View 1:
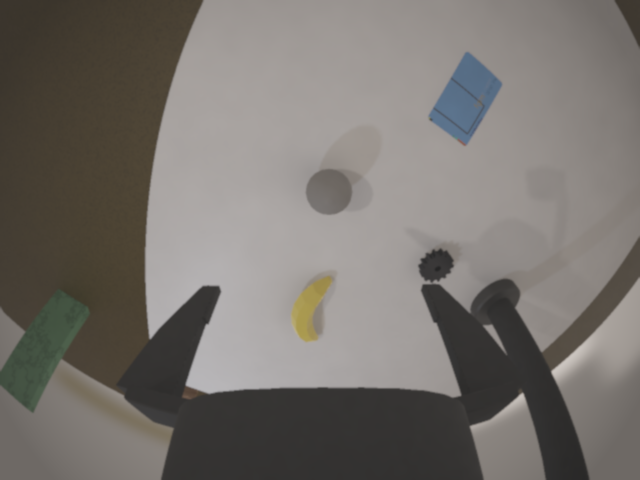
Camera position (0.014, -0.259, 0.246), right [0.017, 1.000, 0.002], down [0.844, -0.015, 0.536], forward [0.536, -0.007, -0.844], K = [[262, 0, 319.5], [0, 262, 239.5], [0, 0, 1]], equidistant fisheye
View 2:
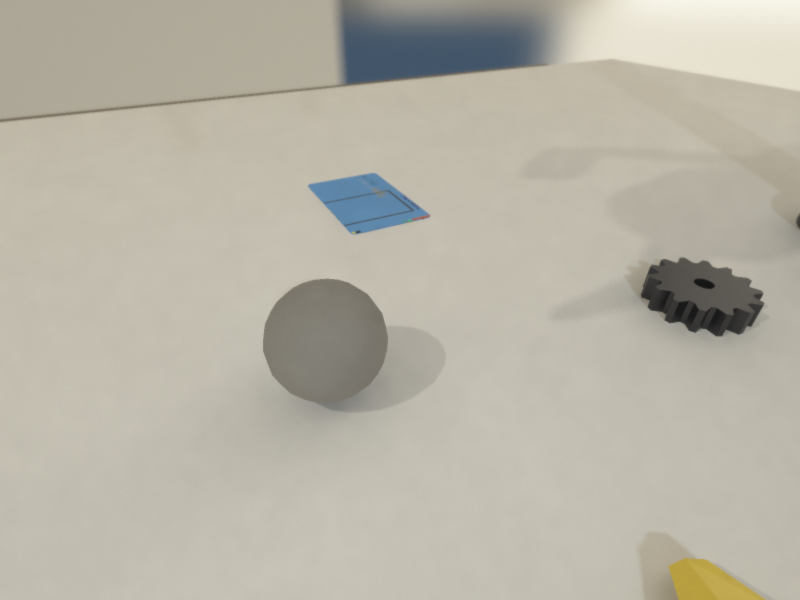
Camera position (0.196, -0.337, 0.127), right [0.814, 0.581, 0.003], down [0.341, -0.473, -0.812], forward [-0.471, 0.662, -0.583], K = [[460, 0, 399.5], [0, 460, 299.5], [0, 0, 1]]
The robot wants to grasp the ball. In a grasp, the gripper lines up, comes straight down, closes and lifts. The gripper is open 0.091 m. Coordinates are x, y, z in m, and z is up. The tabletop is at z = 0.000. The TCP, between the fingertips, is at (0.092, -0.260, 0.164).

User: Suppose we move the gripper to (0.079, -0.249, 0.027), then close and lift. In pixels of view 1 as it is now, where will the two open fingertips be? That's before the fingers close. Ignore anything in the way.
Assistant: (279, 168) and (383, 168)

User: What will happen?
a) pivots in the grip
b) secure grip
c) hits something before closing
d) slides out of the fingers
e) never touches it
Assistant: e
